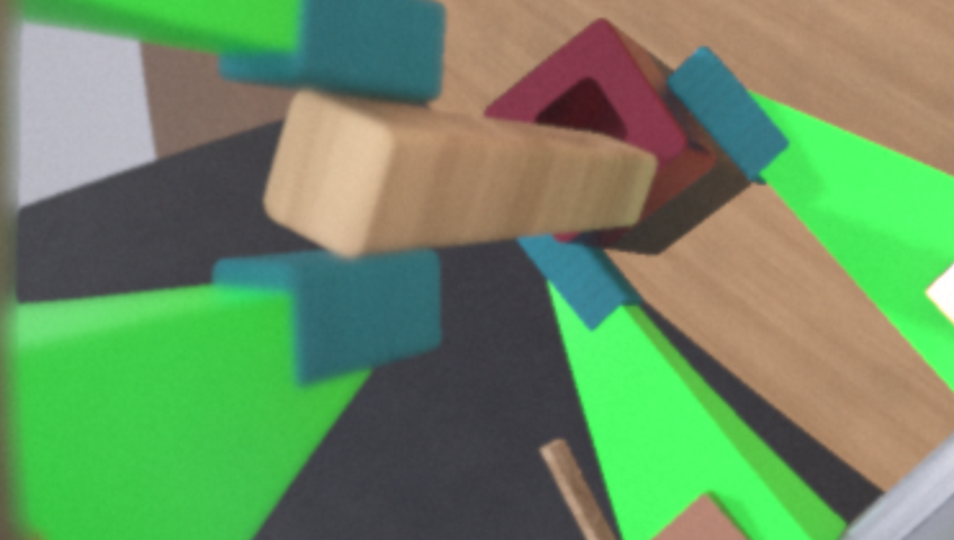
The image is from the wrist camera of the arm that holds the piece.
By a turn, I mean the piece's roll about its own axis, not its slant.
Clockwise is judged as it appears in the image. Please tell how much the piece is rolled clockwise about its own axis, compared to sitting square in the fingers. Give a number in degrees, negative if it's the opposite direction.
19
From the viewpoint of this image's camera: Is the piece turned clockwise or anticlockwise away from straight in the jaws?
clockwise
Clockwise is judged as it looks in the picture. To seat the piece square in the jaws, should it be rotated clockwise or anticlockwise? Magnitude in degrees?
19 degrees anticlockwise
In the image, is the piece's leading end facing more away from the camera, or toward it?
away
